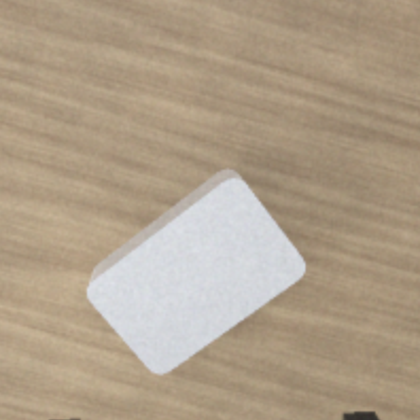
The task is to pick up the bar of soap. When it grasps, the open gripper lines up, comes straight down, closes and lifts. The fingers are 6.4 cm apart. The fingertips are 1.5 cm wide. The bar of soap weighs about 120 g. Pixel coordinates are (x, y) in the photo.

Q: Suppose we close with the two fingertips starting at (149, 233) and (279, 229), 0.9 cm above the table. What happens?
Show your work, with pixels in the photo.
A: Way in: a finger hits the bar of soap at (145, 241).
Answer: A finger hits the bar of soap on the way in.
